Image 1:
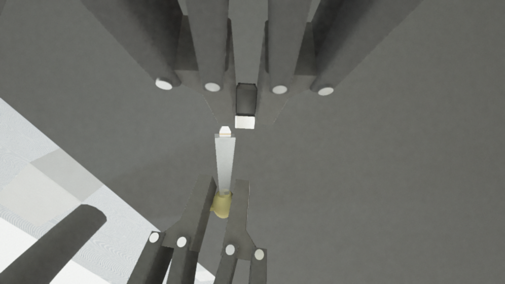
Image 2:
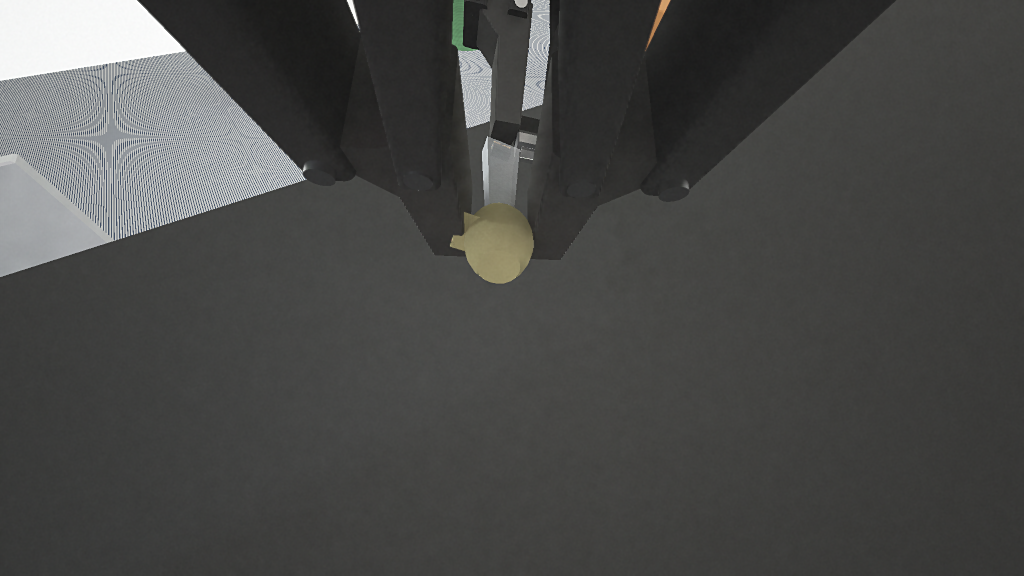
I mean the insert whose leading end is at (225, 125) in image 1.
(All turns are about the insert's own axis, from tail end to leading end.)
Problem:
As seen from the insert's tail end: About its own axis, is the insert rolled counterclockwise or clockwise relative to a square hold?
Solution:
Clockwise

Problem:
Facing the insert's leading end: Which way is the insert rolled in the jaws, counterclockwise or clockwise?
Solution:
Counterclockwise

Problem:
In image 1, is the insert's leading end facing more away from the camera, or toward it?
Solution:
Toward
